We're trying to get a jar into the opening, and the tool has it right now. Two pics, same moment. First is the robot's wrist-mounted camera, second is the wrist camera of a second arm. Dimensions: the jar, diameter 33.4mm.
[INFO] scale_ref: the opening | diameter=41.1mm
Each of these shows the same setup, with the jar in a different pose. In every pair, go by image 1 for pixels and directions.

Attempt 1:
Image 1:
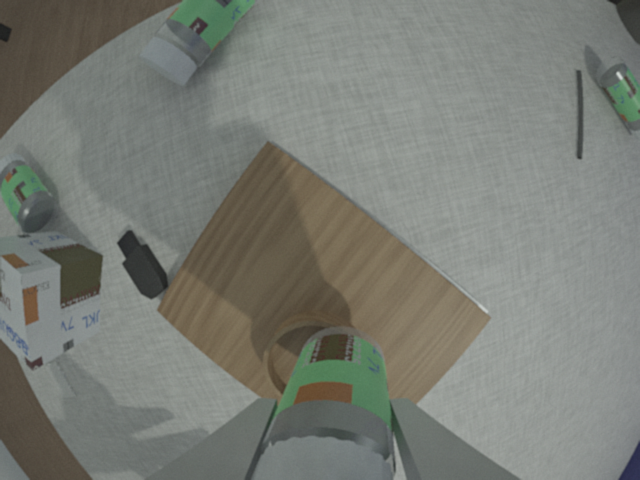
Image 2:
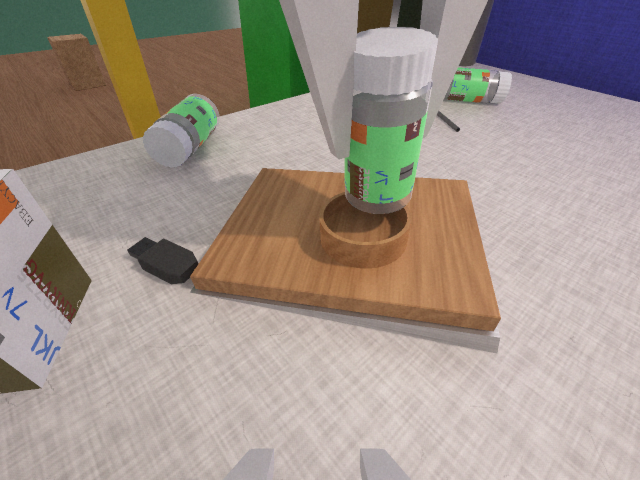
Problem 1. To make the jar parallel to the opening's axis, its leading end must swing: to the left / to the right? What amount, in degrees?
3° left
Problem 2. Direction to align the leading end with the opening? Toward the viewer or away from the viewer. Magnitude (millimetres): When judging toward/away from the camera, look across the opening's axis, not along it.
8 mm away
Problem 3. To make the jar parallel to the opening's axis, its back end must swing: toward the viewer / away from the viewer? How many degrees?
5° toward
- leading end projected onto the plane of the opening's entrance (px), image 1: [342, 356]

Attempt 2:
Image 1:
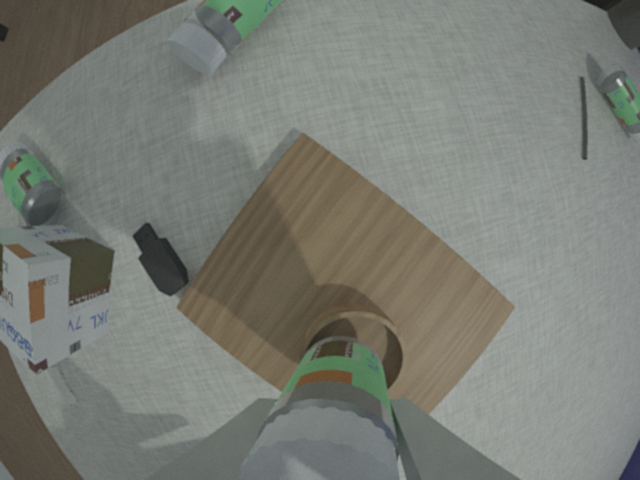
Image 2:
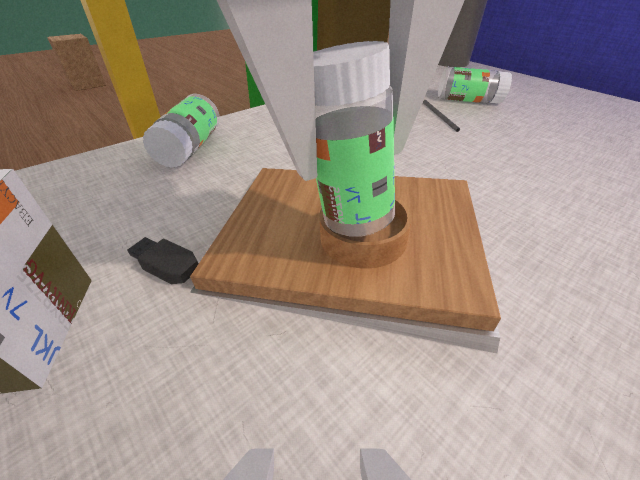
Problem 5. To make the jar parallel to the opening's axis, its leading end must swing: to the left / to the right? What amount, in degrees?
5° left
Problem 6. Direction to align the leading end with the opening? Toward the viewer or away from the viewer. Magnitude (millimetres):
3 mm toward
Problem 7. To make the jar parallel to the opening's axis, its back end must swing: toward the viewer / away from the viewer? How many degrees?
6° away
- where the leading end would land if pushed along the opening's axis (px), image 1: [341, 370]

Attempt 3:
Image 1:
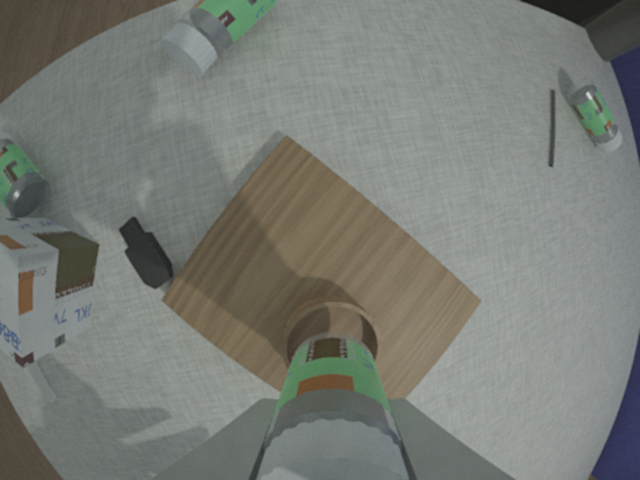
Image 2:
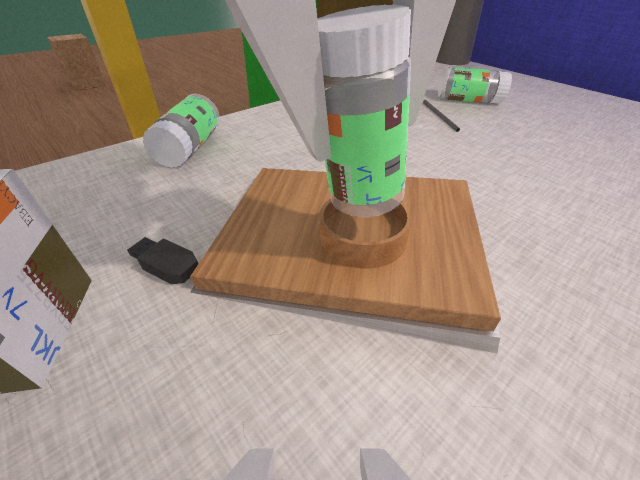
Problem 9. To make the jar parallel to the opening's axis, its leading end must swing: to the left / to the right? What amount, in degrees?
6° left
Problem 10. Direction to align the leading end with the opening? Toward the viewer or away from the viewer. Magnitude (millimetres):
2 mm toward
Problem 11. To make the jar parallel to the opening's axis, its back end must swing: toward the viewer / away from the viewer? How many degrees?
2° away
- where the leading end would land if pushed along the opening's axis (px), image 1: [329, 356]

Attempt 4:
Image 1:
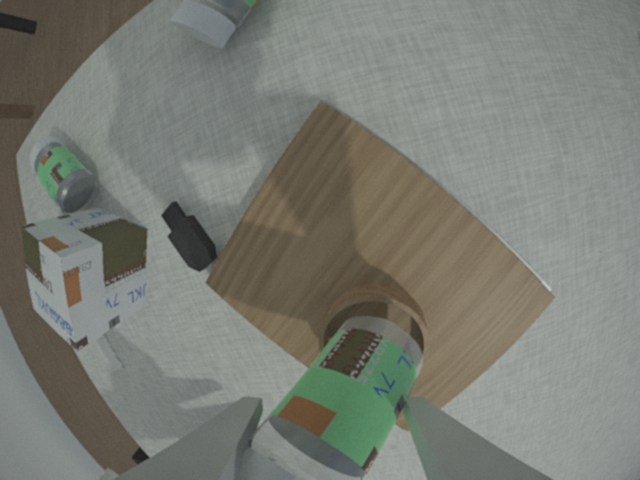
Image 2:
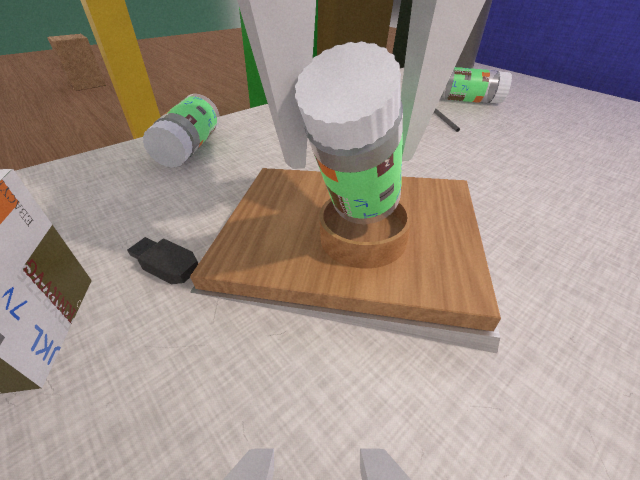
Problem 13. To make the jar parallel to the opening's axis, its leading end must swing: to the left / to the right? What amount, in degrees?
20° left
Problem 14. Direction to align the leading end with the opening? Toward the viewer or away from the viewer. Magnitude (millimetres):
5 mm away
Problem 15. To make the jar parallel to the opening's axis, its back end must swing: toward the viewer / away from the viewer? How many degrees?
20° toward
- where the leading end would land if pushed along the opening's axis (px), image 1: [382, 336]
